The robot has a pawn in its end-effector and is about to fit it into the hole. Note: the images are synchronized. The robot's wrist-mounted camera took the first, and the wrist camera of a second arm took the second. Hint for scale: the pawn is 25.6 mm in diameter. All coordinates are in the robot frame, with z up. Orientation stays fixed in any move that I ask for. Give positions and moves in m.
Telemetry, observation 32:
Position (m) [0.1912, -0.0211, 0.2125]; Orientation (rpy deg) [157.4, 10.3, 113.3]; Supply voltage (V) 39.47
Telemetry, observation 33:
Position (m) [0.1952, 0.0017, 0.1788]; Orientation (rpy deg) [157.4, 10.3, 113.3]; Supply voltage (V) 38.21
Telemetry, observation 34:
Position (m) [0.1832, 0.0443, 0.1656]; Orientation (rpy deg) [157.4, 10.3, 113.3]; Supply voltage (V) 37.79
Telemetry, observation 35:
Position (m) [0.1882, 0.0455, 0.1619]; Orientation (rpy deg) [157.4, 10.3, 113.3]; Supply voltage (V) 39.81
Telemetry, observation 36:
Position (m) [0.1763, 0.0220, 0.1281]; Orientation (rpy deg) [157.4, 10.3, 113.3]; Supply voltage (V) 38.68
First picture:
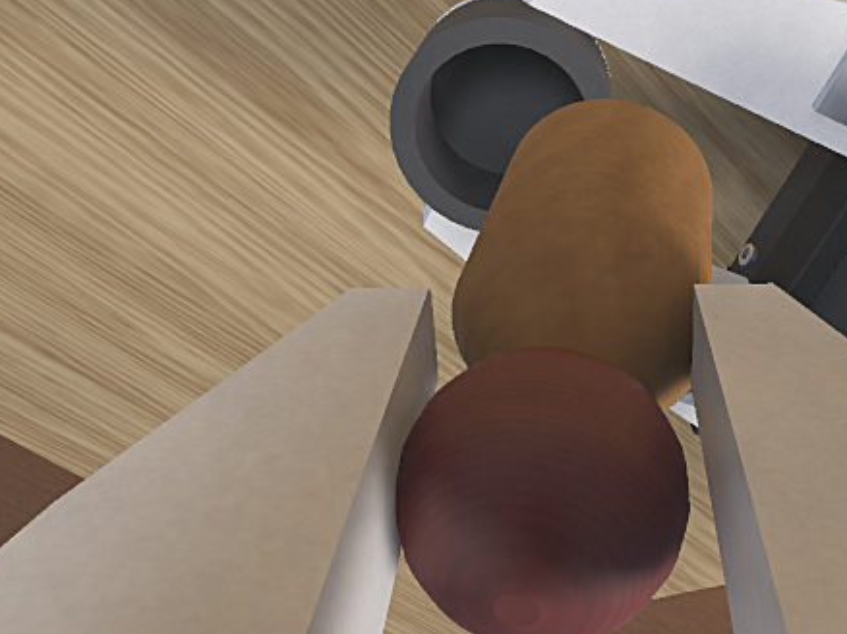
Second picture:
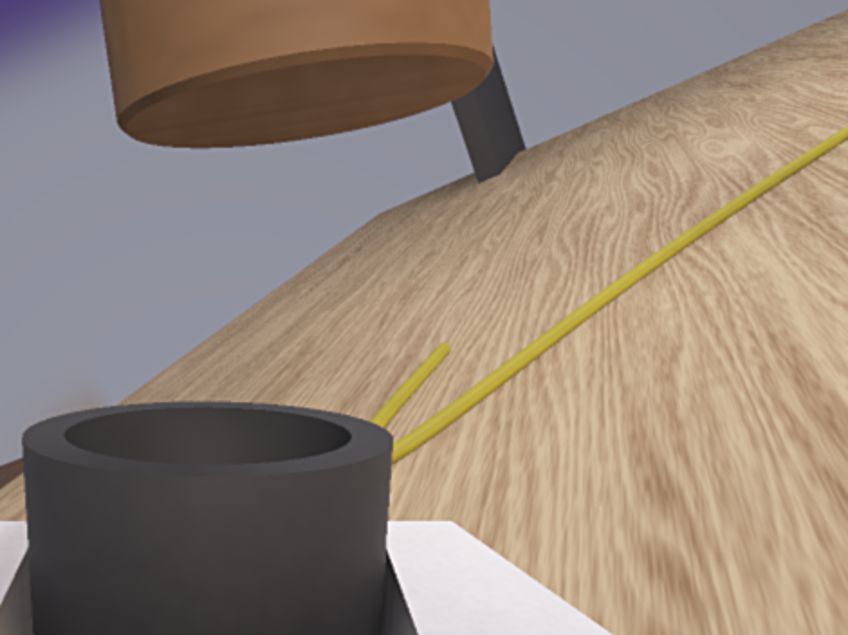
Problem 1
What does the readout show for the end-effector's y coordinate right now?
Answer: 0.0220
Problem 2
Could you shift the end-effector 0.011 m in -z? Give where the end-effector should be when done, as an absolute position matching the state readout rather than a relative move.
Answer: [0.1763, 0.0220, 0.1171]
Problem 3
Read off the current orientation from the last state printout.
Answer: [157.4, 10.3, 113.3]
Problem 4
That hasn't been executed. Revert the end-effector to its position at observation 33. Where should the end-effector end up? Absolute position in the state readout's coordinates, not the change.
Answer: [0.1952, 0.0017, 0.1788]
